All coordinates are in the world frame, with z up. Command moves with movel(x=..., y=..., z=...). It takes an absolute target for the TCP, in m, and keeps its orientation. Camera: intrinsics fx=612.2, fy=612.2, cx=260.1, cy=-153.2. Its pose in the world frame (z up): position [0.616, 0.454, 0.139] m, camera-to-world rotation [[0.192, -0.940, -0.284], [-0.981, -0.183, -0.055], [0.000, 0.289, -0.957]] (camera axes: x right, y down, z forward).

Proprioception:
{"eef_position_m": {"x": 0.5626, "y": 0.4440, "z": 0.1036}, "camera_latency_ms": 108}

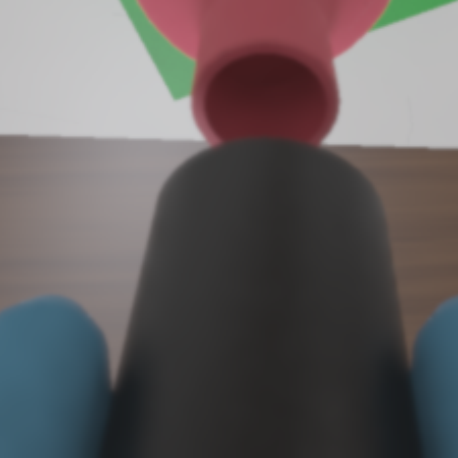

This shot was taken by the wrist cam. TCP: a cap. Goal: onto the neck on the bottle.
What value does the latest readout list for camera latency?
108 ms

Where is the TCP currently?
{"x": 0.5626, "y": 0.4440, "z": 0.1036}
